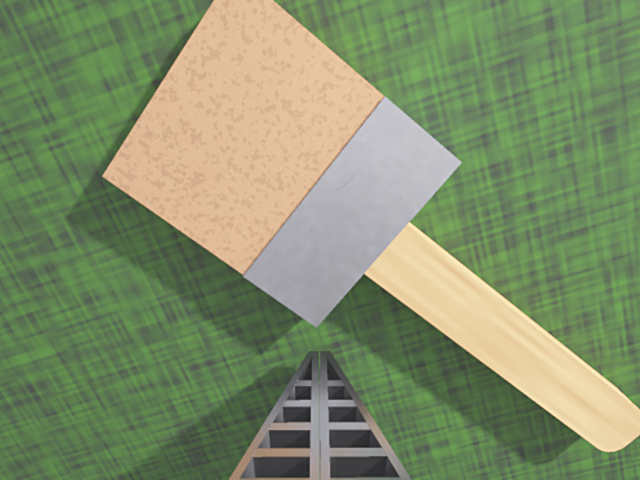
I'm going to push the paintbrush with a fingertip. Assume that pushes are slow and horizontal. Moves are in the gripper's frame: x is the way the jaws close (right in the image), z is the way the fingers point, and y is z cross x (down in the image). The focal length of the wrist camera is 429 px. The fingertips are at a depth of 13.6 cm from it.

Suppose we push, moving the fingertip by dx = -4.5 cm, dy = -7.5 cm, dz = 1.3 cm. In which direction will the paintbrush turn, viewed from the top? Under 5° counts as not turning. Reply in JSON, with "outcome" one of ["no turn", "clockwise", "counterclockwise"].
{"outcome": "clockwise"}

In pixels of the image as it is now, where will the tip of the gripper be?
(149, 123)

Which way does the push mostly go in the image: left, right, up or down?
up

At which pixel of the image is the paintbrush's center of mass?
(368, 232)
